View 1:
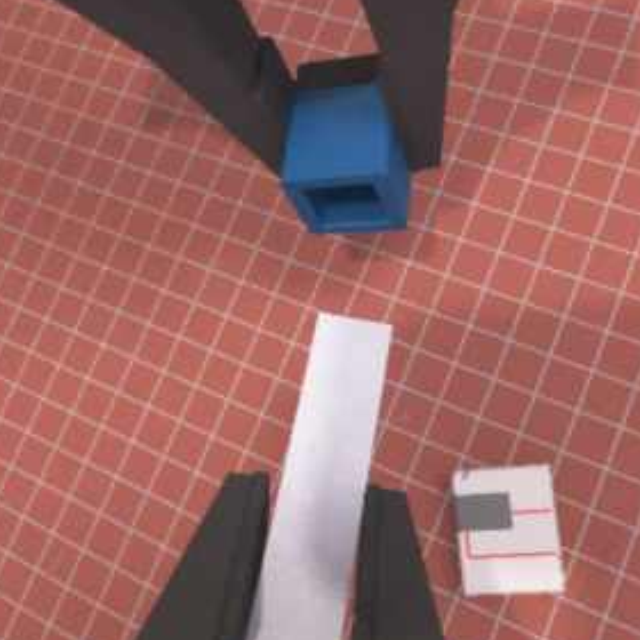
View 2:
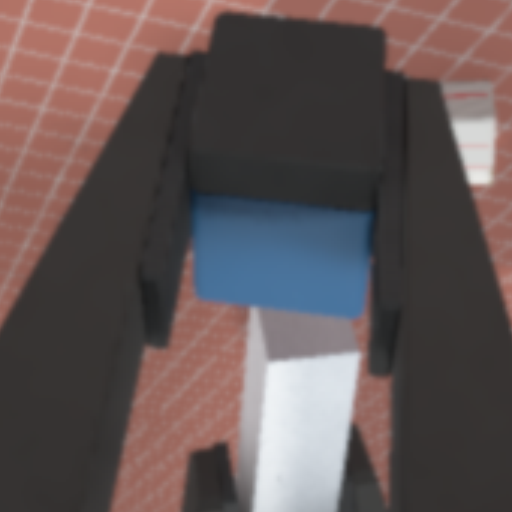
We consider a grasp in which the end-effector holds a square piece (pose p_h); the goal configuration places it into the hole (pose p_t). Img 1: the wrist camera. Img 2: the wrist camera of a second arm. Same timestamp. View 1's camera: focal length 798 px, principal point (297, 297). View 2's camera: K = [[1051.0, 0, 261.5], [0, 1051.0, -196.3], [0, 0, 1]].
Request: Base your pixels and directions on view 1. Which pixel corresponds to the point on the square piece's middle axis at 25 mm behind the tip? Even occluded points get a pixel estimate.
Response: (328, 469)
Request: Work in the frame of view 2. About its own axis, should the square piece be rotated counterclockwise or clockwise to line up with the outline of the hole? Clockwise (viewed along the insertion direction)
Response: Counterclockwise
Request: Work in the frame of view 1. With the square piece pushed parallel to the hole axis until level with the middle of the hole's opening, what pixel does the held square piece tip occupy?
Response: (365, 215)
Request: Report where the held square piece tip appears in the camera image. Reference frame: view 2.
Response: (304, 317)
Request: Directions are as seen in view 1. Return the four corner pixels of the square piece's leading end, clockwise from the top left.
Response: (319, 312), (392, 325), (386, 360), (318, 349)
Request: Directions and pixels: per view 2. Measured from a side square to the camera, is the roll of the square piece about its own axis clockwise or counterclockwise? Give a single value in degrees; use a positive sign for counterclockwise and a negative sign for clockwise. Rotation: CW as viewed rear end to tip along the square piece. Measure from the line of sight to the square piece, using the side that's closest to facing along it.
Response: -17.9
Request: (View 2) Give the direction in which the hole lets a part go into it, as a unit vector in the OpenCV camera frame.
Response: [0.01, -0.82, -0.57]
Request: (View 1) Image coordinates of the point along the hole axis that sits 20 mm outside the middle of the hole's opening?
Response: (335, 304)
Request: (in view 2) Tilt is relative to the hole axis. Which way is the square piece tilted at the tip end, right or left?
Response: Right
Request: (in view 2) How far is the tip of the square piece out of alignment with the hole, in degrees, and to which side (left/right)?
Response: 2.2 degrees, right
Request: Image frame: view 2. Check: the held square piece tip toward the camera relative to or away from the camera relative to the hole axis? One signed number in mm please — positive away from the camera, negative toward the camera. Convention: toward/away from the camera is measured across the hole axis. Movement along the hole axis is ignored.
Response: 4
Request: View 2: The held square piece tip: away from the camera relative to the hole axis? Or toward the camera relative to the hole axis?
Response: Away
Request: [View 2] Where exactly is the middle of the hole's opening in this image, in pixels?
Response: (286, 232)
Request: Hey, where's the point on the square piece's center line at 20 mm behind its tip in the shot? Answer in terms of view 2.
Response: (293, 413)
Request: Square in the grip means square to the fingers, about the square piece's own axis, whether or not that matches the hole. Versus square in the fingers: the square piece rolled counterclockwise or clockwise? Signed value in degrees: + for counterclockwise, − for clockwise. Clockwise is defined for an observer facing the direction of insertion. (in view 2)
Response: -0.5
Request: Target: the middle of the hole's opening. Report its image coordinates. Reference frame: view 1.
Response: (345, 206)
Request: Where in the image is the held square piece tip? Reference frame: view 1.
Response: (354, 337)
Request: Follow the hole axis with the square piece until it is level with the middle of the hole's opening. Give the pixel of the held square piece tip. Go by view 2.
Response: (311, 208)
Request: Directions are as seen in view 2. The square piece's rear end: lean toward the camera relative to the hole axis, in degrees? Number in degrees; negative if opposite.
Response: 10.3
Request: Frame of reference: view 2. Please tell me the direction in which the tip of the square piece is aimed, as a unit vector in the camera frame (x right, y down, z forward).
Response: [0.07, -0.91, -0.41]
